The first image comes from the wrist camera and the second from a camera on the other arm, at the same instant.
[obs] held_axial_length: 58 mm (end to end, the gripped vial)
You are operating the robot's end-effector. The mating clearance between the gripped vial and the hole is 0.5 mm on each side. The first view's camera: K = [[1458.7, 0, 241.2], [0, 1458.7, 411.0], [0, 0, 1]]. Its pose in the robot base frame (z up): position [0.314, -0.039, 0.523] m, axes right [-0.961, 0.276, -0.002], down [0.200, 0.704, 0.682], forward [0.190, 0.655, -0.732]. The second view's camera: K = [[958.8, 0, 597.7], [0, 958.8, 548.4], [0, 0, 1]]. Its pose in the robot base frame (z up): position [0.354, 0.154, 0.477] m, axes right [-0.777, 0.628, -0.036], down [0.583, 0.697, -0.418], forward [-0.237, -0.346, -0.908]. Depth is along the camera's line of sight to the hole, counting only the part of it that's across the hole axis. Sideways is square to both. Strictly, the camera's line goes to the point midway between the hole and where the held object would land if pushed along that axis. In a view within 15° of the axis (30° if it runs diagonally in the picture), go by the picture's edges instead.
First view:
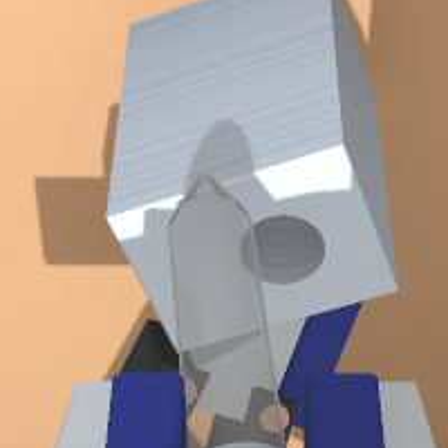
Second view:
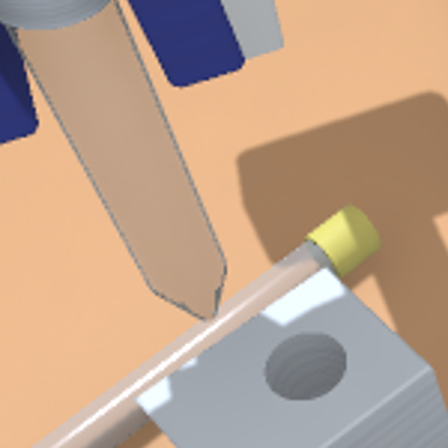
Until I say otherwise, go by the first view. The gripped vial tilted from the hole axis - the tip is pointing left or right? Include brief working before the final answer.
Tip at [204, 181]
30 mm back along its center line: [225, 357]
If it were straight, that would be at [198, 343]
The difference has a component of 26.7 px right
At about 9.46 px/mm, that's 26.7 / 9.46 = 2.8 mm
Its rear end leans asin(2.8 / 30) = 5° that way, so its tip points left
=> left

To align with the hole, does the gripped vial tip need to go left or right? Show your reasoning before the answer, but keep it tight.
Tip at [204, 181], hole at [282, 250]
Gap along the axis ≈ 2.2 mm
Pushed straight in, it lands at [204, 171]
Its miss has a component of 77.6 px left
Scale that way ≈ 8.06 px/mm
Offset = 77.6 / 8.06 = 9.6 mm
=> right

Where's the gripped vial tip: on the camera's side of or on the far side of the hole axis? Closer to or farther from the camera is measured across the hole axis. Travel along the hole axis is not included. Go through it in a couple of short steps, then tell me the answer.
The first view: tip at [204, 181], hole at [282, 250]
The second view: tip at [207, 314], hole at [306, 366]
Let g be the gap along the axis, d the offset away from the first view's camera, and s the offset to the right in the first view
s ≈ -9.6 mm
In the first view it looks -8.5 mm out along the axis: 0.6 g + 0.8 d + 0.03 s = -8.5
In the second view it looks 11.3 mm out along the axis: 0.64 g - 0.76 d - 0.09 s = 11.3
Solving: g = 2.2 mm, d = -11.9 mm
=> camera's side

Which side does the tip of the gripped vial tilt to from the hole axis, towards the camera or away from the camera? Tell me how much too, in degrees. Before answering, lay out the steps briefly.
If it were straight, the gripped vial would be seen about 34° from end-on
It's seen about 38° from end-on
Its rear end leans 38 - 34 = 4° away from the camera, so its tip points towards the camera
=> towards, 4°
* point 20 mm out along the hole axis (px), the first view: [285, 353]
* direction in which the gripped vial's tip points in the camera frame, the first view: [-0.09, -0.73, 0.68]
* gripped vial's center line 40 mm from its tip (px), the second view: [82, 54]
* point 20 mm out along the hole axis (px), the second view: [250, 260]
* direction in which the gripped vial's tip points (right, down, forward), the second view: [-0.08, 0.39, 0.92]
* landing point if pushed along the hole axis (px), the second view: [213, 324]
